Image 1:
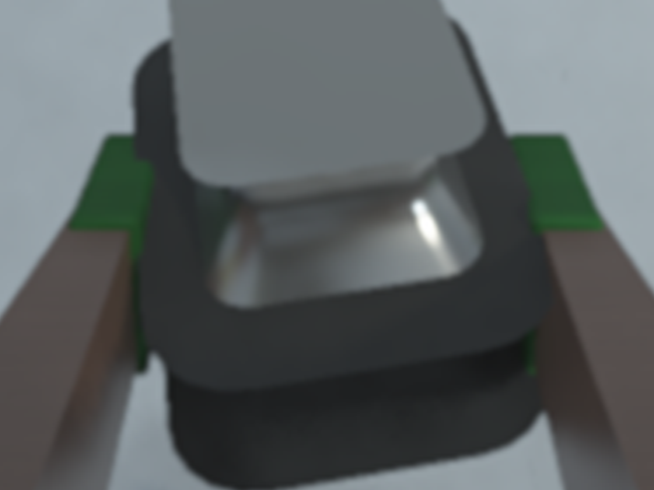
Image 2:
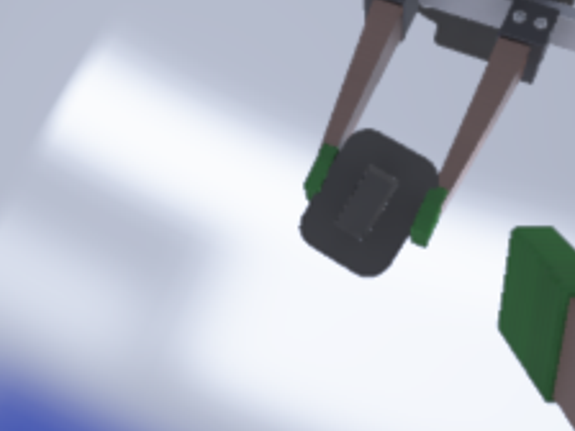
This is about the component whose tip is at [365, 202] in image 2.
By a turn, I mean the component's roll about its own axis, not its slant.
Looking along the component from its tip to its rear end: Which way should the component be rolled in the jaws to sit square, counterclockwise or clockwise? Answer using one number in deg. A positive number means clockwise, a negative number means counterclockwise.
-9
